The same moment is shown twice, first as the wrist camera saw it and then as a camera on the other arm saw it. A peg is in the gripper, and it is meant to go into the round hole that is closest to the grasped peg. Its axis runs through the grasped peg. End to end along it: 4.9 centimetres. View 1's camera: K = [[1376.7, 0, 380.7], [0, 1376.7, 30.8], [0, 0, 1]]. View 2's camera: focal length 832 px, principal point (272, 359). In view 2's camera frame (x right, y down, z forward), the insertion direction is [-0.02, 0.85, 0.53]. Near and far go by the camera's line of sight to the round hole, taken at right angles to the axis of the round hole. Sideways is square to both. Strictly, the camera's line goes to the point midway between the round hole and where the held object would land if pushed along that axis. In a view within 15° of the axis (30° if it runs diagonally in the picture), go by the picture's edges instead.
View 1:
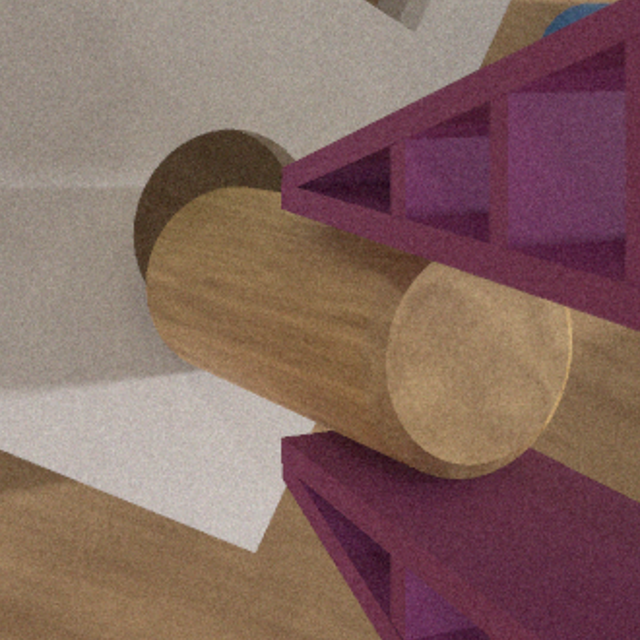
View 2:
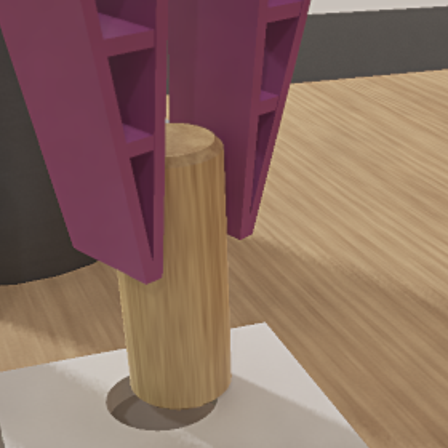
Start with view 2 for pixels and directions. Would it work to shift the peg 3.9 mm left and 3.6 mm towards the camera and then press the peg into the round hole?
Yes. It's already straight, so go ahead.
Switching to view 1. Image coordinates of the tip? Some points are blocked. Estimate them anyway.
(228, 277)
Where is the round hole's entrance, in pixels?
(227, 228)
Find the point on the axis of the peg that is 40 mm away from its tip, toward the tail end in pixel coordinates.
(420, 334)
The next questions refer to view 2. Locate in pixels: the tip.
(181, 384)
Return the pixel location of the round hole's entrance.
(162, 397)
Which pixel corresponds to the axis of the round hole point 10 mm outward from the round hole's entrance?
(159, 353)
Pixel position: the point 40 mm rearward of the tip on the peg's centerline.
(166, 191)
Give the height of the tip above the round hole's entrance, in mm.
0.5 mm
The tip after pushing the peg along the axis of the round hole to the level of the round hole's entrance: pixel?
(181, 386)
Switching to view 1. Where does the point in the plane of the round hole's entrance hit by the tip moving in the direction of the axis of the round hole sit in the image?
(226, 276)
